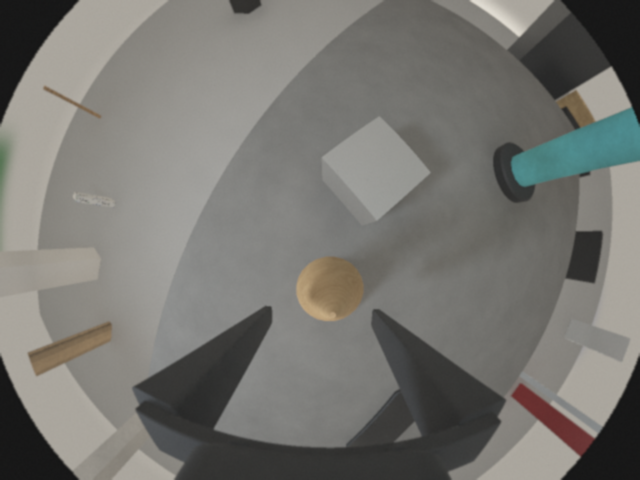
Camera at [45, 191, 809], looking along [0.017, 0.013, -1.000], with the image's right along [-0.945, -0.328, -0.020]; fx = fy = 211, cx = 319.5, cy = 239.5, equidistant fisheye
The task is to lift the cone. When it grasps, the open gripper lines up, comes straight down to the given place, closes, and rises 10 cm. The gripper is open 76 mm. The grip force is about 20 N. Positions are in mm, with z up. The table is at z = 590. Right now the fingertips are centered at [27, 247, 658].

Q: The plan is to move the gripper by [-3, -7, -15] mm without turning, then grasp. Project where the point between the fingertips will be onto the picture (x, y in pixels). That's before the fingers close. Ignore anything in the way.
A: [327, 304]

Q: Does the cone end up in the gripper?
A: Yes
